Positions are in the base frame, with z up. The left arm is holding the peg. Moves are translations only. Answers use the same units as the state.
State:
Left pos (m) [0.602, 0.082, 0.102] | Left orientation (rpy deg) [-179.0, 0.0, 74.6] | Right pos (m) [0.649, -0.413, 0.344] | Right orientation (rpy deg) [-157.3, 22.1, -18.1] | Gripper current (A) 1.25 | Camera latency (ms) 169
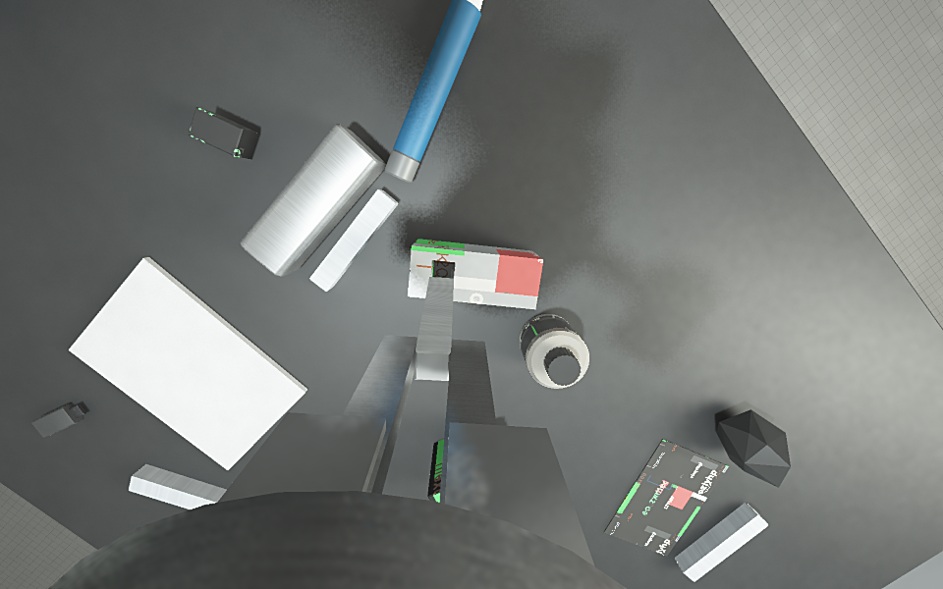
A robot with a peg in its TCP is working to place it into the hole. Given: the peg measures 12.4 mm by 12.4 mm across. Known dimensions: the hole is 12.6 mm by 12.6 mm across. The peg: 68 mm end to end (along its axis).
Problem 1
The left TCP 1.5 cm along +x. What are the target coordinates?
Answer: [0.617, 0.082, 0.102]
